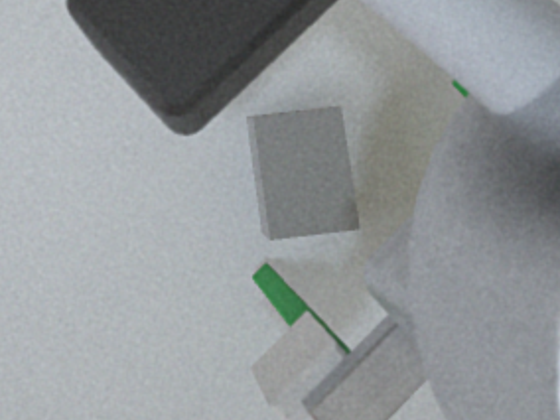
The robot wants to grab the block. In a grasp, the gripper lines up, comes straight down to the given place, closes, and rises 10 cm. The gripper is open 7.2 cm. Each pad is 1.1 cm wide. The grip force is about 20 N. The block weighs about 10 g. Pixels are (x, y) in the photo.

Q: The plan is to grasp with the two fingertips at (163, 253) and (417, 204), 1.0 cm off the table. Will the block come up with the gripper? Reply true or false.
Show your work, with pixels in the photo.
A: Way in: clear.
The fingers overlap it by 0.4 cm from their tips.
Width at the pads: 2.5 cm
Once gripped, the pads press on it about 5° from head-on.
Weight: about 10 g
Center of mass: (301, 171), 1.4 cm horizontally from the middle of where it's gripped
The pads can hold that.
Answer: true
